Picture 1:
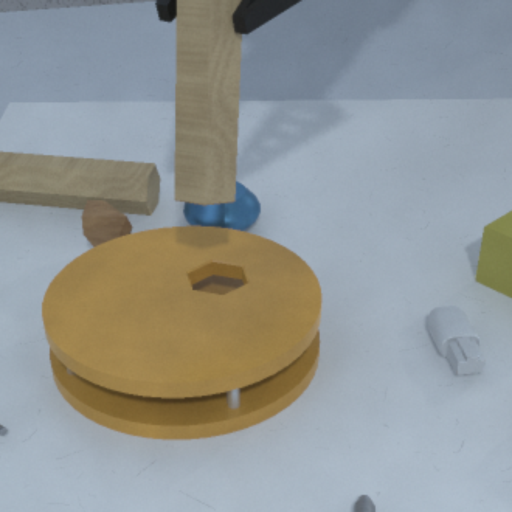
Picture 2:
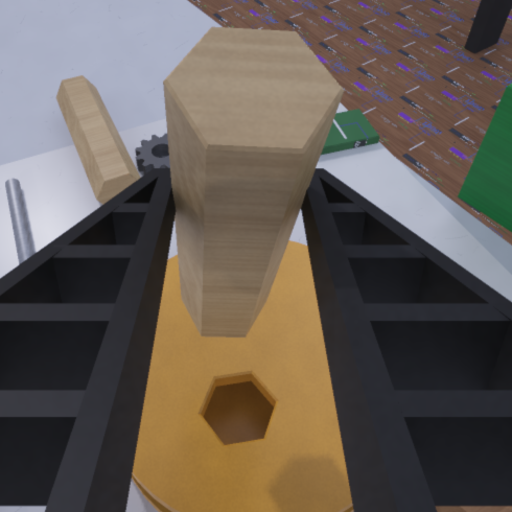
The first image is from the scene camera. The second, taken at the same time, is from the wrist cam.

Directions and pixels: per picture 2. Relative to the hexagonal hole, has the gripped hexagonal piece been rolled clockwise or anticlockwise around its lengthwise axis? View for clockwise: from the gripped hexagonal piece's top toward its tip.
clockwise
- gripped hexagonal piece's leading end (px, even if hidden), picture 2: x=224, y=300
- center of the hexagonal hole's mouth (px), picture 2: x=238, y=406
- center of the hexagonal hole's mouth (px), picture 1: x=217, y=276
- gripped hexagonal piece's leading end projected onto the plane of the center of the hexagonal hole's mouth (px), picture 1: x=209, y=297
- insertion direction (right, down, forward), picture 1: [0.05, 0.73, 0.68]

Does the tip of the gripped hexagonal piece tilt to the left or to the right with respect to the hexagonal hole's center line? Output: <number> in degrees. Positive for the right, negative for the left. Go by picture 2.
-3

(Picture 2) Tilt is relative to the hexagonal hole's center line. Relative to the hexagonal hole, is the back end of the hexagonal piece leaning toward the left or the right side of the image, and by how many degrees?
Toward the right side, 3 degrees
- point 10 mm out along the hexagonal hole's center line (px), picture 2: x=238, y=395
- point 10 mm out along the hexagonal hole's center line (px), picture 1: x=217, y=256
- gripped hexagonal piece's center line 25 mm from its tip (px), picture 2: x=227, y=272
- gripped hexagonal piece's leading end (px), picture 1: x=204, y=197

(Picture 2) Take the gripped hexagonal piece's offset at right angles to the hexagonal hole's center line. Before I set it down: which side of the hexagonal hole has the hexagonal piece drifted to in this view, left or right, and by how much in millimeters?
Left, 4.4 millimeters
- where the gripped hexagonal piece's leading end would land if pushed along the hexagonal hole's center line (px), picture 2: x=226, y=366

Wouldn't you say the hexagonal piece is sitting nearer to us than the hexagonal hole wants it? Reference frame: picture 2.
No

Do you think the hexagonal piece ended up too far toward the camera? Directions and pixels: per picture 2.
No

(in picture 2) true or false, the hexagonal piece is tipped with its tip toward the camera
false

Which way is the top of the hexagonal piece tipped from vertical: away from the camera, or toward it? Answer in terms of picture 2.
toward
